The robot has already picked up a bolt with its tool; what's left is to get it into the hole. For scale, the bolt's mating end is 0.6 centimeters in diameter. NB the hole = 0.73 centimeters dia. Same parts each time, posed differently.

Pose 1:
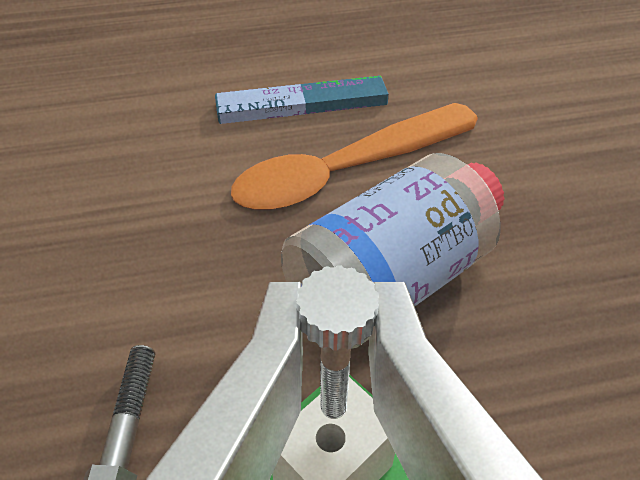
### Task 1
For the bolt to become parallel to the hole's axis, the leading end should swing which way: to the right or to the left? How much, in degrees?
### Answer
0°

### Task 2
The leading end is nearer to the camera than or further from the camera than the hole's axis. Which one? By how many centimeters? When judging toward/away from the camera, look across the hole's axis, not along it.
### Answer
0.0 cm
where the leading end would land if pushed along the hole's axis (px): [332, 439]

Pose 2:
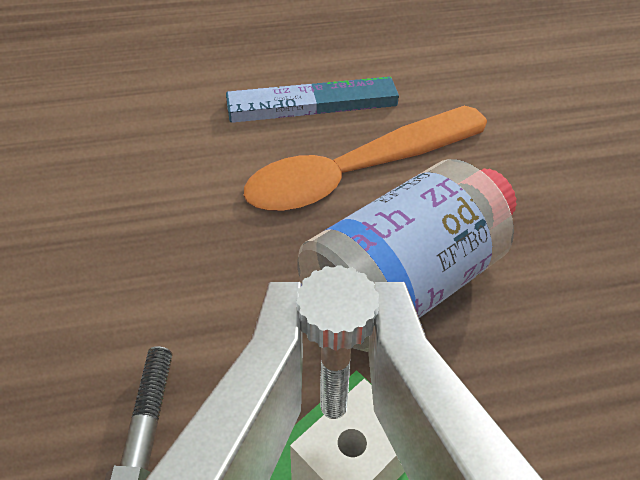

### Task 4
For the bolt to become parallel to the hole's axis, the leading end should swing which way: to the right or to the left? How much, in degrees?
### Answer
1° left

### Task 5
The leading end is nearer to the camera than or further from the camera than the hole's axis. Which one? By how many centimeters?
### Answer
0.1 cm nearer
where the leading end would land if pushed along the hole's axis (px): [330, 444]

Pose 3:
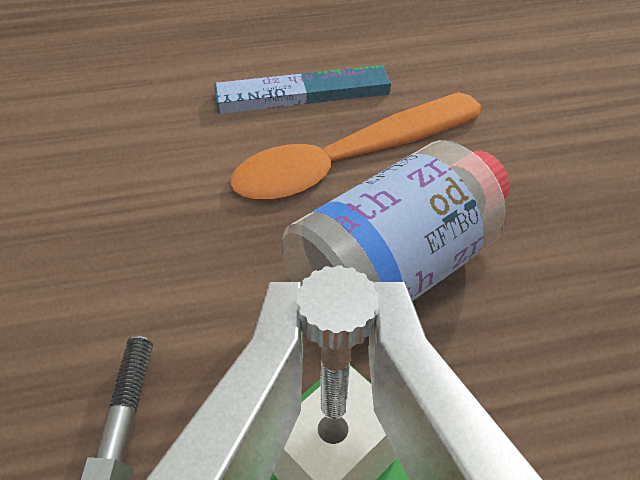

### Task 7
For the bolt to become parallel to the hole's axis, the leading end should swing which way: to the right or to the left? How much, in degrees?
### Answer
0°

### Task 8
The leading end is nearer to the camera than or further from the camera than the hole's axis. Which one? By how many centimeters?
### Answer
0.0 cm
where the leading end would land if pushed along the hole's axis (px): [333, 429]
